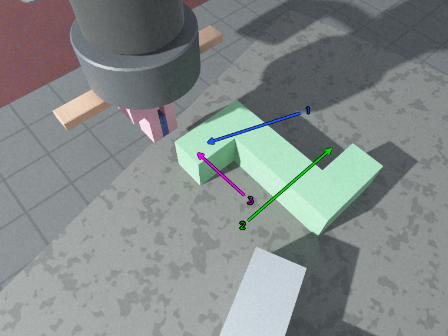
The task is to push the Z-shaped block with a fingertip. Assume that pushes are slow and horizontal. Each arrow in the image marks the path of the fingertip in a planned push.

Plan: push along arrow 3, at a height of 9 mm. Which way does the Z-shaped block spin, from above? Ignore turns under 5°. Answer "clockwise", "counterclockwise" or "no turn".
clockwise
